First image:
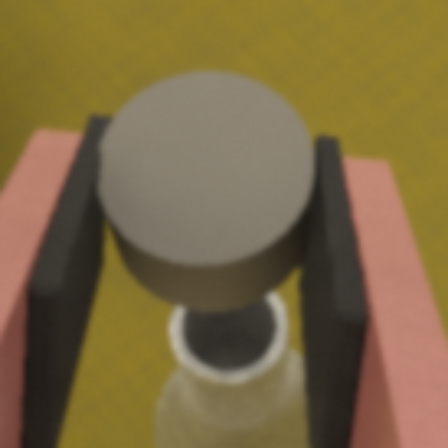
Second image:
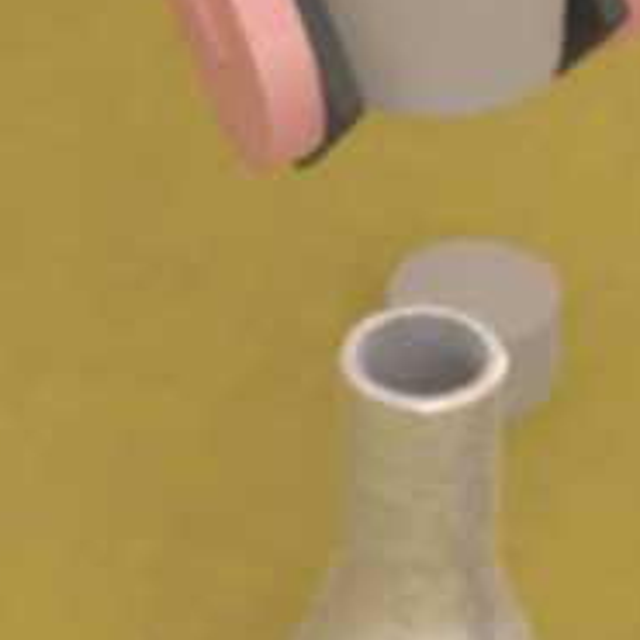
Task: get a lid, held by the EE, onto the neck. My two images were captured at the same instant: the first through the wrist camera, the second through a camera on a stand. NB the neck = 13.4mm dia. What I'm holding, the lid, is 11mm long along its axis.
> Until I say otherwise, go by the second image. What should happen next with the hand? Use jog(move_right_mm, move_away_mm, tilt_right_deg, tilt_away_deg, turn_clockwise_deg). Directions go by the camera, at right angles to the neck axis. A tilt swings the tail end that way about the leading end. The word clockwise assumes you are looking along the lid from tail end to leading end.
jog(0.0, 0.2, 0, 0, 0)
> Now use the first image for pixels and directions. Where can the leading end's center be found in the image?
(213, 218)
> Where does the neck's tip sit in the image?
(229, 325)
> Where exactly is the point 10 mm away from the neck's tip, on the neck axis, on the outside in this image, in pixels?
(224, 293)
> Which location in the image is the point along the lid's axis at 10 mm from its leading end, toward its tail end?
(206, 172)
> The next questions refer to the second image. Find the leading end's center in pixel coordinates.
(432, 47)
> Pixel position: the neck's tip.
(423, 354)
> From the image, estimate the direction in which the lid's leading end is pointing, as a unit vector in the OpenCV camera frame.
[-0.02, 0.70, 0.71]
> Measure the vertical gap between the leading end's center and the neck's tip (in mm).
29.1
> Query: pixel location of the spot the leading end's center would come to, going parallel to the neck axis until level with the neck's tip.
(423, 356)
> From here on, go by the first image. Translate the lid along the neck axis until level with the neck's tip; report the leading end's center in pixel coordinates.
(229, 324)
